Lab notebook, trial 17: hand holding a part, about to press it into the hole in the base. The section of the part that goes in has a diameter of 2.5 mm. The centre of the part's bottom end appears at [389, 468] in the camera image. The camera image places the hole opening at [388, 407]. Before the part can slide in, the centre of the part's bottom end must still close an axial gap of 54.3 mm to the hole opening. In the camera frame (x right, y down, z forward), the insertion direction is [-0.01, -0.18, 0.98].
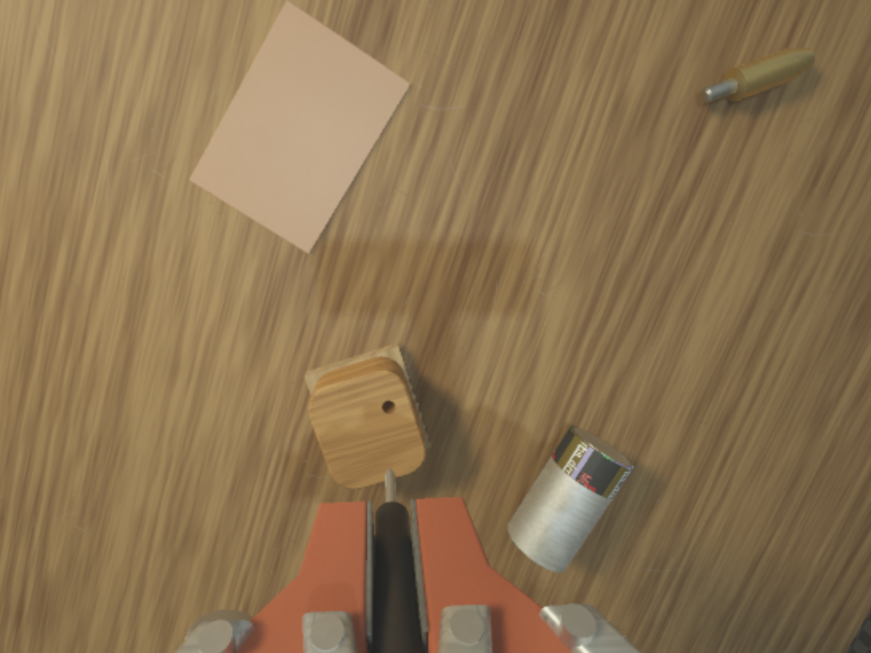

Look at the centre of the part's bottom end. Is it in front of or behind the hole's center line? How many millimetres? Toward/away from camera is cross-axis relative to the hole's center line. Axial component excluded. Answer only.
6.9 mm in front

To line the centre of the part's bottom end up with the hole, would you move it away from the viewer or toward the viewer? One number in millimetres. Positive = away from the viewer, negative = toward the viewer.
+6.9

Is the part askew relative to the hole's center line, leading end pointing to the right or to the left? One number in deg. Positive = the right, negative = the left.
0
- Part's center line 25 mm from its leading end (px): [392, 534]
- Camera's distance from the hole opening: 17.8 cm
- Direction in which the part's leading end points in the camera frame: [-0.01, -0.18, 0.98]
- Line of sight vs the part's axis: 30°
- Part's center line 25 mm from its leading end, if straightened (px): [392, 534]
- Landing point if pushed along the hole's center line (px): [386, 388]
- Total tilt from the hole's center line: 0°
